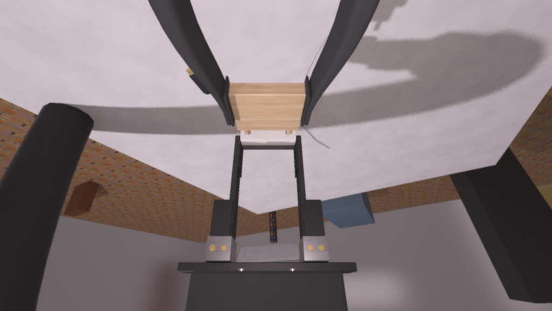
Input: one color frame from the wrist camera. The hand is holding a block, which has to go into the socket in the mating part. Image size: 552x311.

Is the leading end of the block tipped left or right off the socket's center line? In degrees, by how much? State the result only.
0°

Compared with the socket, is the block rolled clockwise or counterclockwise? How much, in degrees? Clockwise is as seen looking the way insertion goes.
0°

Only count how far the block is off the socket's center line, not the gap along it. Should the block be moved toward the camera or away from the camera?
away from the camera

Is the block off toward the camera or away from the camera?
toward the camera
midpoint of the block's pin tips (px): (268, 132)
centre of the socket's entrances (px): (268, 132)
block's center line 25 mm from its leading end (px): (267, 116)
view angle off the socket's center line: 30°
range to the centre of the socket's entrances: 20.7 cm
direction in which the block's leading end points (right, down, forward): [0.00, 0.39, 0.92]
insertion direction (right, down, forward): [0.00, 0.39, 0.92]
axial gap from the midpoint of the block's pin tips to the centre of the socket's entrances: 8 mm
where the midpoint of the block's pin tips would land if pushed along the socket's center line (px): (268, 136)
